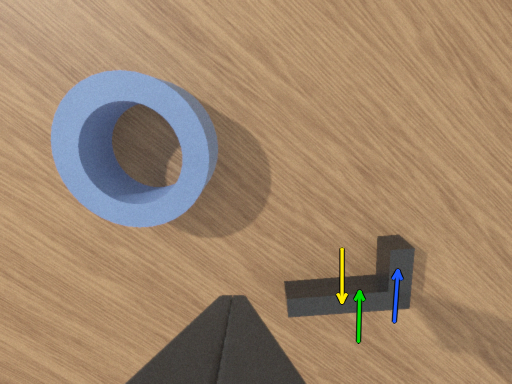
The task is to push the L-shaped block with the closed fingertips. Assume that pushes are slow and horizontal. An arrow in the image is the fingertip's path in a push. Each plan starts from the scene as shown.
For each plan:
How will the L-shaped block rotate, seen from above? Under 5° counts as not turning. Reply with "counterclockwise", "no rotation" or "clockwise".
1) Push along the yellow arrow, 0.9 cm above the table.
counterclockwise
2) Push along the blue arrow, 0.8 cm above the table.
counterclockwise
